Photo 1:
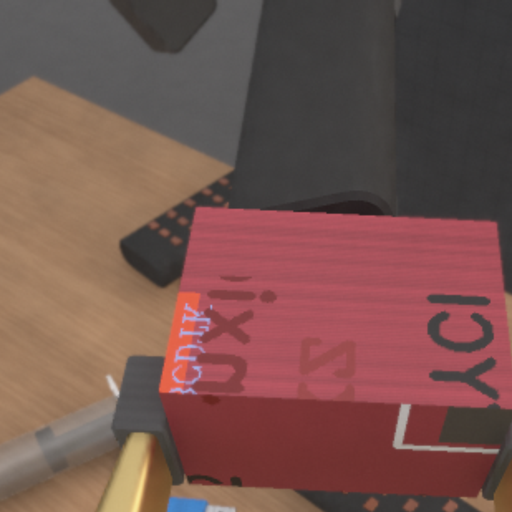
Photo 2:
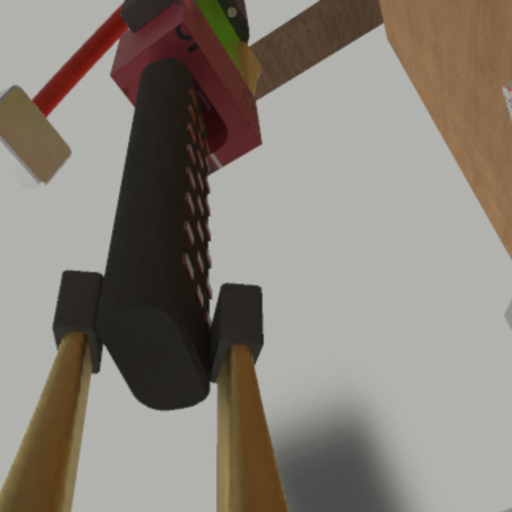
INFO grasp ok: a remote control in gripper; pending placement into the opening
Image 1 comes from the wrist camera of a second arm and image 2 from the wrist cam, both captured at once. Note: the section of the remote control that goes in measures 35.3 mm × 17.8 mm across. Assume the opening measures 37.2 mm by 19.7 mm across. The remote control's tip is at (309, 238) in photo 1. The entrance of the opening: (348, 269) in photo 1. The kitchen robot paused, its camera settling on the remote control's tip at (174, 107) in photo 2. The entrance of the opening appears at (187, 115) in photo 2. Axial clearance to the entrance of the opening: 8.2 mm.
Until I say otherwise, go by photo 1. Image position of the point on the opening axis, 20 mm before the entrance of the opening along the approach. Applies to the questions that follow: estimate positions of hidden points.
(351, 199)

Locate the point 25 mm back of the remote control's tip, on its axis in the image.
(315, 156)

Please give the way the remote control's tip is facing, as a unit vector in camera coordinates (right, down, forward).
[-0.04, 0.84, -0.54]

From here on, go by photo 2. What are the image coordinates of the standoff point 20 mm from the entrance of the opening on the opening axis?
(186, 141)

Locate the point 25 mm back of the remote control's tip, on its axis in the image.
(172, 141)

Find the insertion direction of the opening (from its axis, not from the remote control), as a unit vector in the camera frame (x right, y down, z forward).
[0.05, -0.71, 0.71]

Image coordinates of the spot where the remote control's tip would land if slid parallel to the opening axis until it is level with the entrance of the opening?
(175, 97)

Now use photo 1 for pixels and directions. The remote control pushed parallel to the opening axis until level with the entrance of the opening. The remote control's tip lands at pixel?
(306, 268)

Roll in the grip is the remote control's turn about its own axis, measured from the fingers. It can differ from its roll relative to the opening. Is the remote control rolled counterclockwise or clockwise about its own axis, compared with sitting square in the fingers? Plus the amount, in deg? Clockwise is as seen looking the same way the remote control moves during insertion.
22° counterclockwise

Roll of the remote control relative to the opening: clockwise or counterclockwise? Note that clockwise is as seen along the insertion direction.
Clockwise

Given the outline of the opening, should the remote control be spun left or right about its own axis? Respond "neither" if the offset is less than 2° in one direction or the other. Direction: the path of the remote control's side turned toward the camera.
Right
